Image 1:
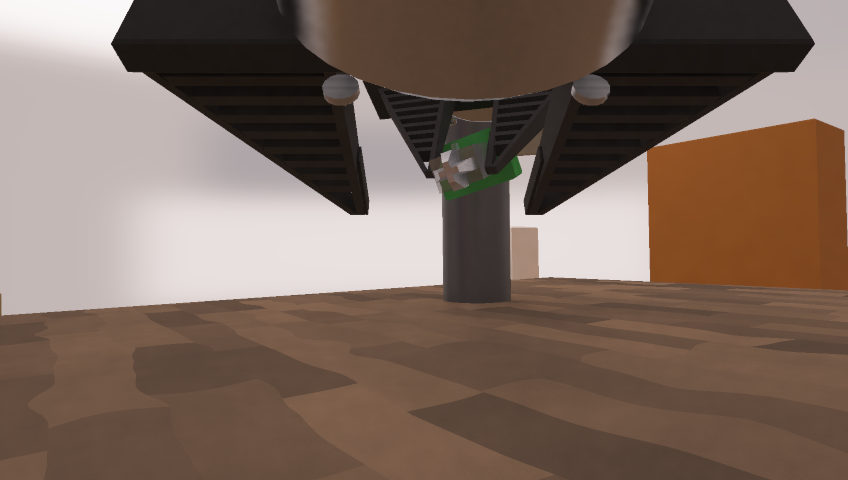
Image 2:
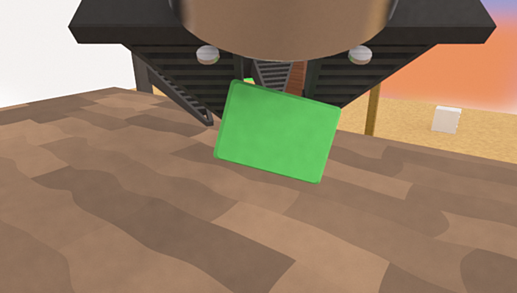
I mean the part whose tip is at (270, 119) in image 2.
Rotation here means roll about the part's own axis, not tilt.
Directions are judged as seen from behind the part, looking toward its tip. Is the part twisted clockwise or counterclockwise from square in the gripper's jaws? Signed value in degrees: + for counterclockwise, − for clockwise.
-15
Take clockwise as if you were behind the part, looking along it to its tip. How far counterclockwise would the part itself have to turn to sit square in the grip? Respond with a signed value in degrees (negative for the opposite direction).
15
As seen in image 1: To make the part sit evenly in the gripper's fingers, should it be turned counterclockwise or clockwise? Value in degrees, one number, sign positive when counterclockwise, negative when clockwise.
-15
